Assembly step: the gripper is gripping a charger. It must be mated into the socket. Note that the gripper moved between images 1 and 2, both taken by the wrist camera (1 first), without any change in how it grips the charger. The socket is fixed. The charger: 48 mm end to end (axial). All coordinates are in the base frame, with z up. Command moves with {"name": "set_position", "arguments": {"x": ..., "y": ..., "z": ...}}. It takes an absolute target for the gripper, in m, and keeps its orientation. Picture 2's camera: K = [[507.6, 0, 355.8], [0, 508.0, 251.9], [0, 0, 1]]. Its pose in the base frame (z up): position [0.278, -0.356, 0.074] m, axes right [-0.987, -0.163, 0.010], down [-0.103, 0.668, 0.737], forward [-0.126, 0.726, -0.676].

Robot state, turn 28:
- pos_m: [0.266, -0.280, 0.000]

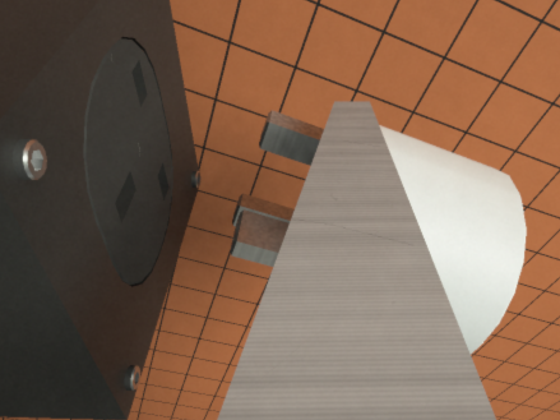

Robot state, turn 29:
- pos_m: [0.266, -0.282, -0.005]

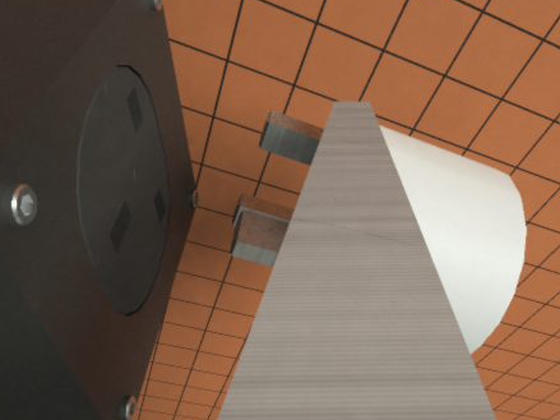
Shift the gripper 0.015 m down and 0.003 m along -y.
{"name": "set_position", "arguments": {"x": 0.266, "y": -0.285, "z": -0.020}}
